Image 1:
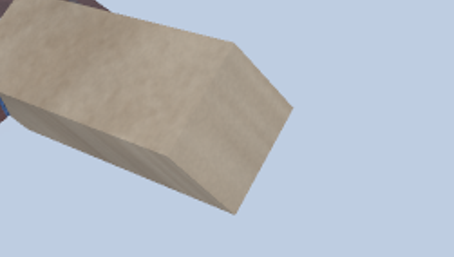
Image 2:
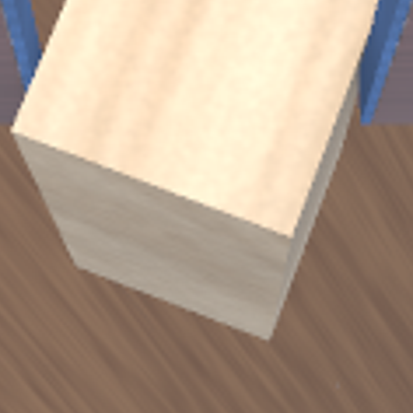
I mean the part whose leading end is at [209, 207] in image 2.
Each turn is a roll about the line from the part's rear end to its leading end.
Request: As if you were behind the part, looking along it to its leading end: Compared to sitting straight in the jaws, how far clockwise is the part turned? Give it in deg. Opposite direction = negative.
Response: 21
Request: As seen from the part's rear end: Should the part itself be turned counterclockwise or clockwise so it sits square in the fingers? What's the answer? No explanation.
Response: Counterclockwise
